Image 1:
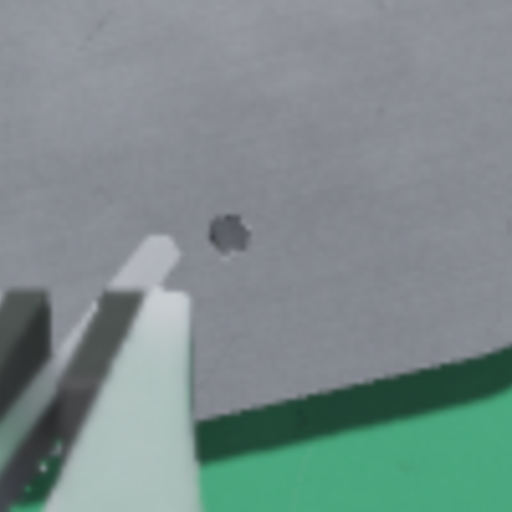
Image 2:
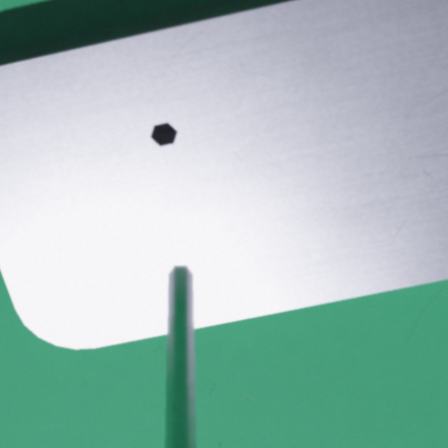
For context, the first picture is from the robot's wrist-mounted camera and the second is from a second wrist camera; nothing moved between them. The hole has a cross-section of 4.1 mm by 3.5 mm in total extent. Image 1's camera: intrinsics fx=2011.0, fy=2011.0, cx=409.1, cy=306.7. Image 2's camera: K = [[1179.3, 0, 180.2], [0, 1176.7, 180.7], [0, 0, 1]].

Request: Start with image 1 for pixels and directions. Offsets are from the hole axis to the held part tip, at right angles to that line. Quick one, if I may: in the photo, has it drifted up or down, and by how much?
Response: Up, 4.0 mm

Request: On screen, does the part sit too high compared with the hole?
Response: Yes

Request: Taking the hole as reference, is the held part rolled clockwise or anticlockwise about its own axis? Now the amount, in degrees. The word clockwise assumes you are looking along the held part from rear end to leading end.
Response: Clockwise, 13°

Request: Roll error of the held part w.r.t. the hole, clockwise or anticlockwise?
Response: Clockwise

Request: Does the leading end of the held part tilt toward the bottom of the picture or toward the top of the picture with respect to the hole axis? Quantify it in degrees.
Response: 0°

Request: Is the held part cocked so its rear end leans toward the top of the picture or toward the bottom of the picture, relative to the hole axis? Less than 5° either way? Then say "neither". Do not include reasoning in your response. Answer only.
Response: neither

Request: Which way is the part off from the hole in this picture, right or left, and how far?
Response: Left, 2.4 mm

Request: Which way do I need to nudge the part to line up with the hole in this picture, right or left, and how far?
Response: Right, 2.4 mm
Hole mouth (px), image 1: [229, 236]
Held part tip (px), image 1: [159, 254]
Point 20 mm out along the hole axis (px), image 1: [207, 276]
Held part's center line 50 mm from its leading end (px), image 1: [44, 414]
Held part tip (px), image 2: [180, 273]
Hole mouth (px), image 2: [164, 134]
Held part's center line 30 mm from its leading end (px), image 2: [180, 431]
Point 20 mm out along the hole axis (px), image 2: [162, 201]
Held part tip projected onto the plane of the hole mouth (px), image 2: [180, 157]
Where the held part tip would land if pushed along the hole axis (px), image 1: [202, 194]

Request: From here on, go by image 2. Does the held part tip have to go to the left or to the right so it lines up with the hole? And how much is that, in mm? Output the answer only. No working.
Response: Left, 2.4 mm
